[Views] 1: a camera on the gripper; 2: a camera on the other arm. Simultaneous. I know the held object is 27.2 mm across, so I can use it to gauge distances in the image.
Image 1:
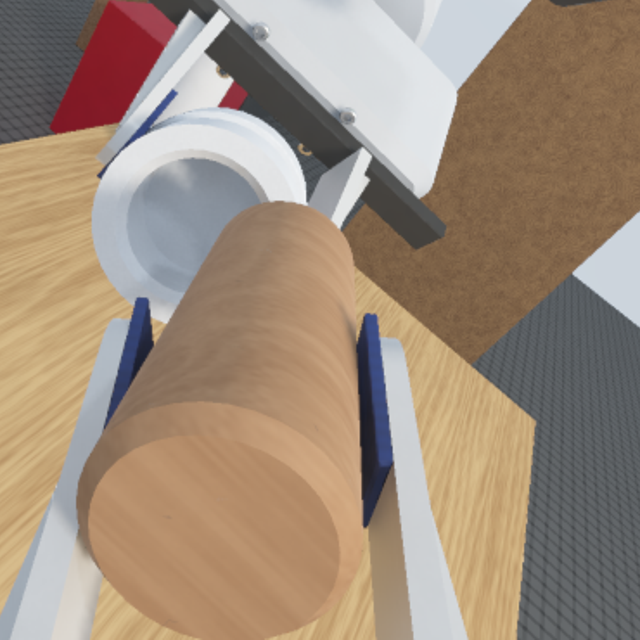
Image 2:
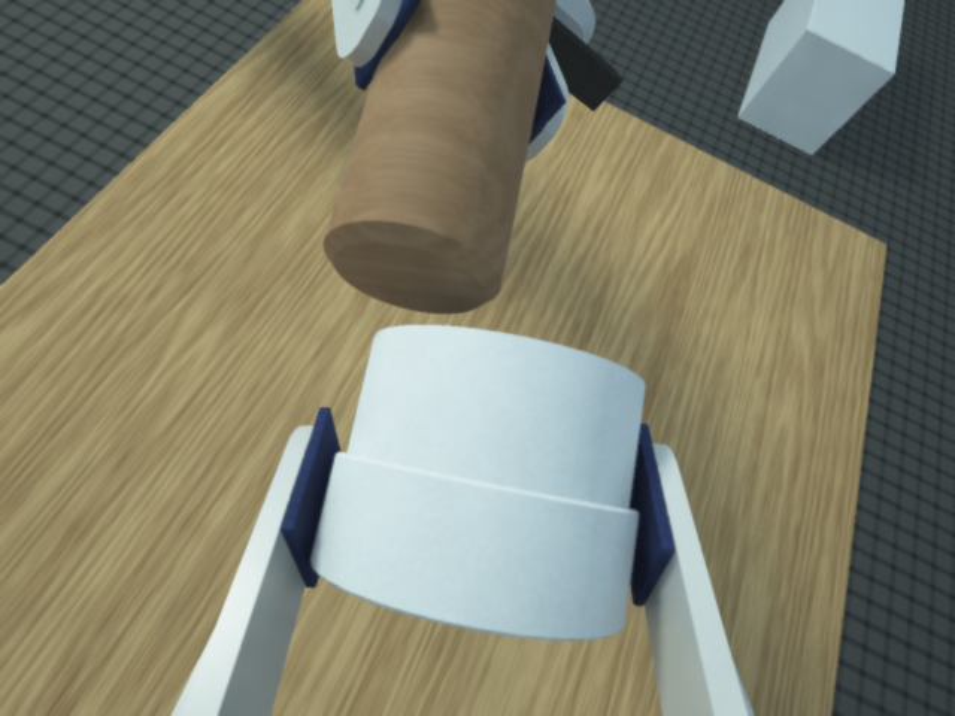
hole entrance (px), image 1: [194, 230]
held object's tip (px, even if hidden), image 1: [282, 265]
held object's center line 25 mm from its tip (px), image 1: [267, 323]
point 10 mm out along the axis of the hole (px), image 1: [185, 243]
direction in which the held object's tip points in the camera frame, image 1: [0.15, -0.30, 0.94]
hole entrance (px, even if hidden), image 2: [506, 367]
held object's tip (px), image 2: [410, 282]
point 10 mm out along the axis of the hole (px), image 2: [517, 309]
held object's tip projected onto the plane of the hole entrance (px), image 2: [398, 334]
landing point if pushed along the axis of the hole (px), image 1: [283, 254]

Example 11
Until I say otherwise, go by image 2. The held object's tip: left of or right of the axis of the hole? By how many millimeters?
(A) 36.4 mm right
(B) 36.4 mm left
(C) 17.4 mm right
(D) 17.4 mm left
D

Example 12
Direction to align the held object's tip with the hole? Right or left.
right

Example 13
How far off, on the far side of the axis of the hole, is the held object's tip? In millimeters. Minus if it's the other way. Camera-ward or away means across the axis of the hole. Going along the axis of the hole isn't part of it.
-7.7

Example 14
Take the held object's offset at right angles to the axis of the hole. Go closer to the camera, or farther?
Farther.

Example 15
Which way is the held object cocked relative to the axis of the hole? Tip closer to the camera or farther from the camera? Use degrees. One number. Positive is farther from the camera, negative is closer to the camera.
-5
